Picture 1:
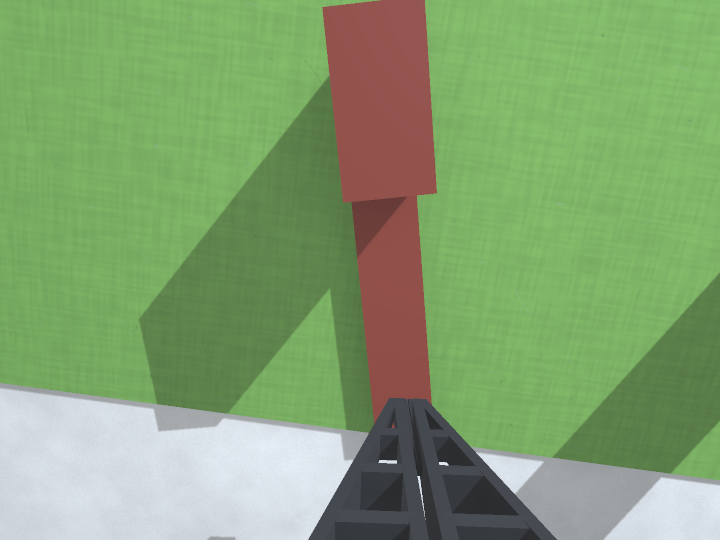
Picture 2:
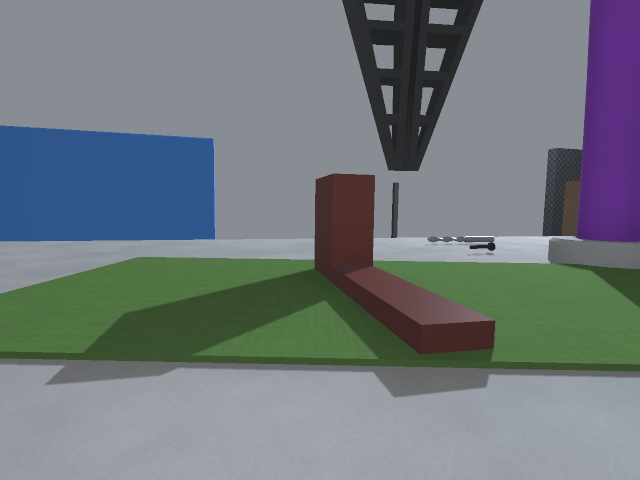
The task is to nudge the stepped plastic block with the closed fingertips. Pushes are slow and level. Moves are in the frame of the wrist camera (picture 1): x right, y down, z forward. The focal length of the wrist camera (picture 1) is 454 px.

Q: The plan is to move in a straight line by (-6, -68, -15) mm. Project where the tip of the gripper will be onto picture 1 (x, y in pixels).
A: (390, 185)

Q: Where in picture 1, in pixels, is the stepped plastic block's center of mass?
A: (383, 175)

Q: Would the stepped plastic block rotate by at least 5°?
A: No

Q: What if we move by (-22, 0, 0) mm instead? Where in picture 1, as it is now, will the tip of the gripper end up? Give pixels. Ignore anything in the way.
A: (339, 403)

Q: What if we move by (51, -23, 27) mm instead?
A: (533, 323)

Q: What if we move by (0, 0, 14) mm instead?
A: (403, 392)

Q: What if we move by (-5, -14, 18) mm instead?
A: (389, 349)
